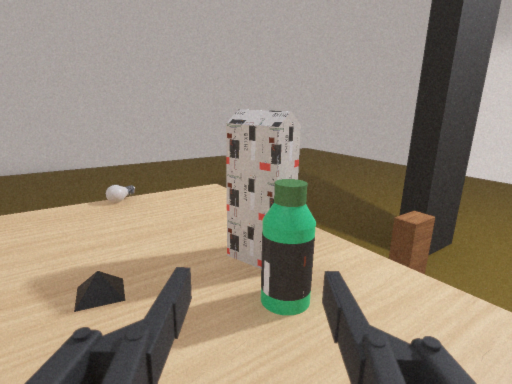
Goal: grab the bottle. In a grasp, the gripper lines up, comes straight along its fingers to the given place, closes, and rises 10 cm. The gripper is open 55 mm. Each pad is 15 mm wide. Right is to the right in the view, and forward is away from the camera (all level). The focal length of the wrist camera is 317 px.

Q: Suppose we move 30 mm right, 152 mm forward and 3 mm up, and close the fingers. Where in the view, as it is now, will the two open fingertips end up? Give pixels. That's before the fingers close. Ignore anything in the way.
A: (259, 184) and (322, 186)

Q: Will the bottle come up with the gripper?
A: Yes.

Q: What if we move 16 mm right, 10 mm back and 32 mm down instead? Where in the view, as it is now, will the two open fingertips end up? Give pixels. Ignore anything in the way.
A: (227, 364) and (360, 367)

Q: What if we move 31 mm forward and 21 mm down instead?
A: (204, 285) and (308, 288)

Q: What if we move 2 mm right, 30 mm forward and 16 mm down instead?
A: (207, 278) and (313, 281)

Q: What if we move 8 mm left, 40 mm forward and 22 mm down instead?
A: (192, 279) and (291, 281)
